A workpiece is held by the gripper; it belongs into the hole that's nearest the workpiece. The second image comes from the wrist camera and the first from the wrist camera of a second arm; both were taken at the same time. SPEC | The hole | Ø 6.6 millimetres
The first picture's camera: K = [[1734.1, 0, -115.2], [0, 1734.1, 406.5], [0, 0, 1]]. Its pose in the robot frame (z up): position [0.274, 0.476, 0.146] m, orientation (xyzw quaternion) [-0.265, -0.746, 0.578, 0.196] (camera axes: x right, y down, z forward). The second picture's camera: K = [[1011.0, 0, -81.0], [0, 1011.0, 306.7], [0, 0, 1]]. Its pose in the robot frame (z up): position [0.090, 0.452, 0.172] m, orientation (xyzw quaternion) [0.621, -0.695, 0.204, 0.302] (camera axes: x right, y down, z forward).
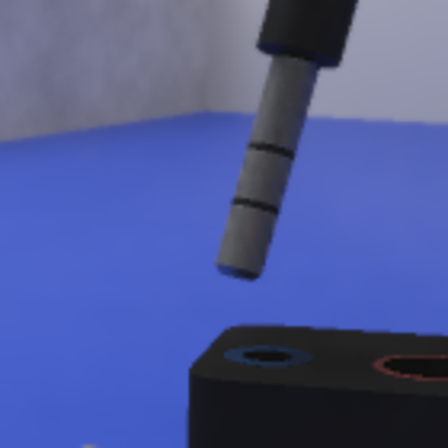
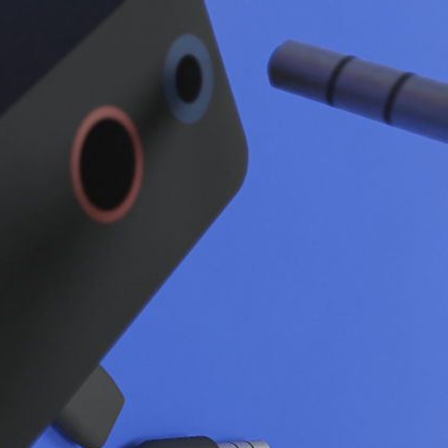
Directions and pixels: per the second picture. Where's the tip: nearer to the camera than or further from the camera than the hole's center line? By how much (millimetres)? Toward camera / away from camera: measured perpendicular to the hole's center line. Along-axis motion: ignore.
further, 4.7 mm
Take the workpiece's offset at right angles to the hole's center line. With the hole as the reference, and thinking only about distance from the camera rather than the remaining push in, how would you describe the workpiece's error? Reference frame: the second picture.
Further from the camera than the target
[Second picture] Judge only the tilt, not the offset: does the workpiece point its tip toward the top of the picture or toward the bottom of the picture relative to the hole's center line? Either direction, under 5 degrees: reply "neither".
up
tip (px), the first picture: (236, 277)
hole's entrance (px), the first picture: (268, 356)
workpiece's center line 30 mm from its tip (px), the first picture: (297, 55)
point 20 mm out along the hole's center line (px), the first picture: (274, 205)
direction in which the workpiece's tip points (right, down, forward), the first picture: [-0.26, 0.96, 0.05]
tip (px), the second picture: (277, 61)
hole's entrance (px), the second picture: (188, 79)
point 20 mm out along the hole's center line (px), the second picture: (334, 66)
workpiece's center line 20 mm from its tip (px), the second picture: (427, 107)
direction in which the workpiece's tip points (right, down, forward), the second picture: [-0.64, -0.42, 0.65]
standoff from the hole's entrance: 10.2 mm
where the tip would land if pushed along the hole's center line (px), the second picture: (207, 68)
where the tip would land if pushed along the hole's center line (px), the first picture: (233, 352)
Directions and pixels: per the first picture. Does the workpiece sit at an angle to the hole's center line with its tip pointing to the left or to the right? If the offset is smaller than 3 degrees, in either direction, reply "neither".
left
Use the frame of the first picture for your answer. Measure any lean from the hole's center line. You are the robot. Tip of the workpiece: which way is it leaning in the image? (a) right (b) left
b
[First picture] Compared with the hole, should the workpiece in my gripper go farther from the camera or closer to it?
It should go closer to the camera.
